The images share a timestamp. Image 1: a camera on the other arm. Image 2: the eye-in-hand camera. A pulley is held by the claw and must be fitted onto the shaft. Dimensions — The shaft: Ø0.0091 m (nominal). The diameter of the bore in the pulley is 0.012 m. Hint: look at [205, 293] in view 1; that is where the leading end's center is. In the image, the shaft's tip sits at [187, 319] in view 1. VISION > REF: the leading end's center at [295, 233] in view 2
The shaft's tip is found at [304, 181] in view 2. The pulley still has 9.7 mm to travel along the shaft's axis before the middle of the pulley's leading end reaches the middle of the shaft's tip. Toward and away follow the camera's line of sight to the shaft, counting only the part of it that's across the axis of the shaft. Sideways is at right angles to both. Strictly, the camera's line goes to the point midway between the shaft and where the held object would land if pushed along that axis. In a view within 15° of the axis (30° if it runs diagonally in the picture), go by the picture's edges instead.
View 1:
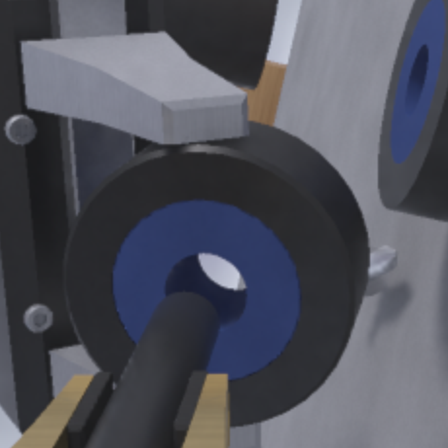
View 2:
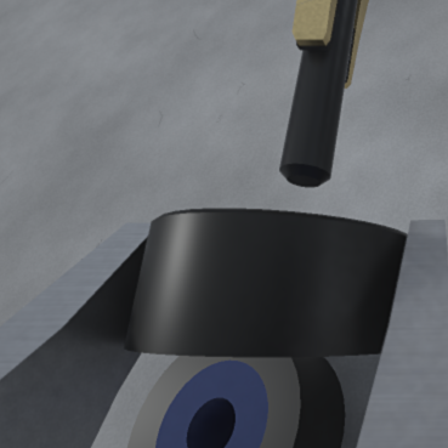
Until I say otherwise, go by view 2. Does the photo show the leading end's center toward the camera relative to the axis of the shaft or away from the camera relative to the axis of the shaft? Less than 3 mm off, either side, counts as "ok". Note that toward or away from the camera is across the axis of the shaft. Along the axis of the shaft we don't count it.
ok
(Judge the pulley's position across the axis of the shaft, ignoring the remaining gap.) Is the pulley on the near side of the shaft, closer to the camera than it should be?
No
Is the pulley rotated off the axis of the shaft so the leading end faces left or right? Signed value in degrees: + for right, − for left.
-2
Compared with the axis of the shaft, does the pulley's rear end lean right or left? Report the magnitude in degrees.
Right, 2°
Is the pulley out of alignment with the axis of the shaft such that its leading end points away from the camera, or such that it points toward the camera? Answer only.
Toward
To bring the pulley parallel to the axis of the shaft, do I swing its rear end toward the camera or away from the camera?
Toward
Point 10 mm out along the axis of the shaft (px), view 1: [197, 295]
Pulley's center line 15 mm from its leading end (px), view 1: [229, 261]
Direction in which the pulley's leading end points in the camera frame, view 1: [-0.14, 0.32, -0.94]
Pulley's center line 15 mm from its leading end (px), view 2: [284, 321]
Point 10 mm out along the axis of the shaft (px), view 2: [294, 233]
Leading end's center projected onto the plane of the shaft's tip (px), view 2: [304, 184]
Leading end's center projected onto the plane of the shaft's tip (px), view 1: [196, 317]
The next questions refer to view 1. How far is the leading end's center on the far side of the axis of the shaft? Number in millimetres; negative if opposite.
-0.8
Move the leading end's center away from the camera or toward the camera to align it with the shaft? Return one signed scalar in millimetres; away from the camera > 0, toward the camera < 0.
+0.8
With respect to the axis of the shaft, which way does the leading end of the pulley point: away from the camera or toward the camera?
Away
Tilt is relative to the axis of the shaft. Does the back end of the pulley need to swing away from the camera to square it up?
Yes
